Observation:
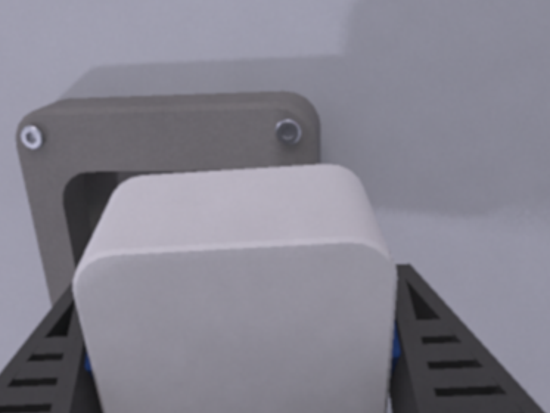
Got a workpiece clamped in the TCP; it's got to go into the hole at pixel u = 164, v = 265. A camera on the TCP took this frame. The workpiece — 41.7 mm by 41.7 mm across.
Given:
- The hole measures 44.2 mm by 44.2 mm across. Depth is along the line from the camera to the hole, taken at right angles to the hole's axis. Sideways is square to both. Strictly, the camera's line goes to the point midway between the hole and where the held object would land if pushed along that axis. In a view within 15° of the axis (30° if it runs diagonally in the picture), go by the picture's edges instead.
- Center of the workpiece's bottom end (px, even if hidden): (242, 279)
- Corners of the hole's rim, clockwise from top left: (56, 171), (255, 170), (264, 352), (89, 342)
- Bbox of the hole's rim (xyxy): [56, 170, 264, 352]
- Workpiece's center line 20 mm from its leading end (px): (240, 352)
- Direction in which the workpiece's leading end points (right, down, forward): [0.02, -0.51, 0.86]
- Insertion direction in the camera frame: [0.19, -0.42, 0.89]
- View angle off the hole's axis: 31°
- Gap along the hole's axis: 25.0 mm
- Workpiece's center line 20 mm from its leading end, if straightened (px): (217, 341)
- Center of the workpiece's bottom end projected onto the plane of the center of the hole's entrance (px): (263, 226)
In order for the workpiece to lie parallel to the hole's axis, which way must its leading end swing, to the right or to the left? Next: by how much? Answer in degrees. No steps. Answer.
Right, 11°
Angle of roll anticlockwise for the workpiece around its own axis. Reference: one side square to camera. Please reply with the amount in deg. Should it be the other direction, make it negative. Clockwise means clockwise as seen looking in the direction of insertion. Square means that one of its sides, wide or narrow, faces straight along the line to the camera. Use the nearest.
+5
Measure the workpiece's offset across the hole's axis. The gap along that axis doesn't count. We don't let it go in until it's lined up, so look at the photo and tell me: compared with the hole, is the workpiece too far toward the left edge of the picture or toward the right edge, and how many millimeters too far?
Toward the right edge, 15.0 mm
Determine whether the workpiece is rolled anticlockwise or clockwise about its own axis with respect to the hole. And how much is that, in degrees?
0°
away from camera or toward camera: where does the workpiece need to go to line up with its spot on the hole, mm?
away from camera, 20.2 mm
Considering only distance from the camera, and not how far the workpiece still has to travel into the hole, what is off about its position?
It is too close to the camera
